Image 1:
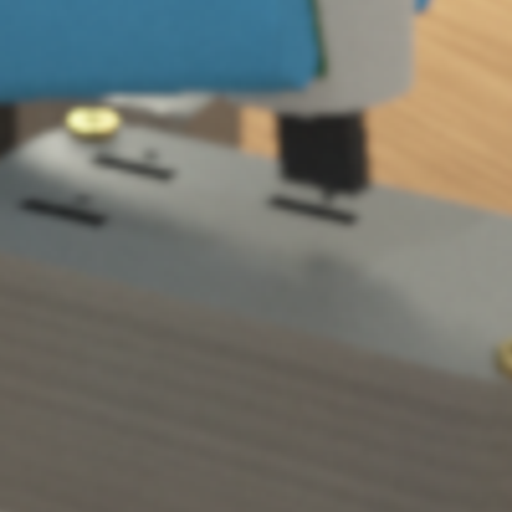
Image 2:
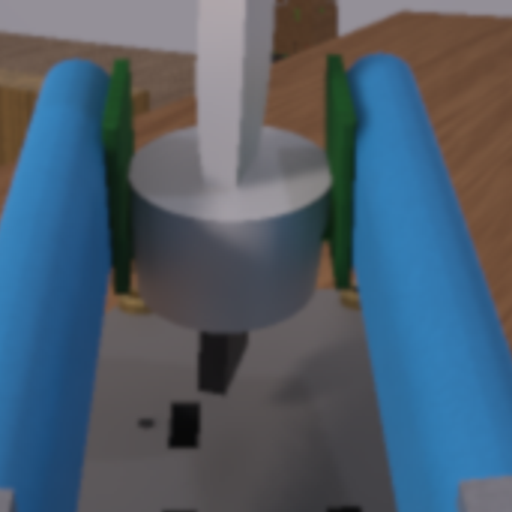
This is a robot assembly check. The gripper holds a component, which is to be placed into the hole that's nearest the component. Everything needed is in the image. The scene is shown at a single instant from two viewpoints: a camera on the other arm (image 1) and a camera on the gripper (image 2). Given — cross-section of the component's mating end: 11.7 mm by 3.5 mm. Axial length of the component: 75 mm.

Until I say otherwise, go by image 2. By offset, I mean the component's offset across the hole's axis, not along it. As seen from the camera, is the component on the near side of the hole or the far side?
far

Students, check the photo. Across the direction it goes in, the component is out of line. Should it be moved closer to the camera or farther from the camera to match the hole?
Closer

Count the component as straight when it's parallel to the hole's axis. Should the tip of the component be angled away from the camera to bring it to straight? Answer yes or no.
no

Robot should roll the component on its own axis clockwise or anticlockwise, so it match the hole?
anticlockwise

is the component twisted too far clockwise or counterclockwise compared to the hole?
clockwise

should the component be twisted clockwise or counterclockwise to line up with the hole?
counterclockwise

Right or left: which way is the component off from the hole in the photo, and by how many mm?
Right, 5 mm

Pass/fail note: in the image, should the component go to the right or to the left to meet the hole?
To the left

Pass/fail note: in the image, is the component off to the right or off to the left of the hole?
Off to the right

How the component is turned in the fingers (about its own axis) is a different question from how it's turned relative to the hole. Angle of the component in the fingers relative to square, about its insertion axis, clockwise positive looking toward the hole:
+14°

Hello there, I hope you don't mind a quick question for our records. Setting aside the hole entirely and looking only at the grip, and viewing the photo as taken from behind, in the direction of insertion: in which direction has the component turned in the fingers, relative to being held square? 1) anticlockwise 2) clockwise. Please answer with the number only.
2

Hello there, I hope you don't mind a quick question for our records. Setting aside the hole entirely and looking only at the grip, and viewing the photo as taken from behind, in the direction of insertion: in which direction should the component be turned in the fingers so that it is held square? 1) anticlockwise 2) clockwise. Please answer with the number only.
1

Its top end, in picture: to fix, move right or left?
left

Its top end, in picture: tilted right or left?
right

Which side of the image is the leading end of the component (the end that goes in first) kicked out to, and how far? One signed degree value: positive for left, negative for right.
3°
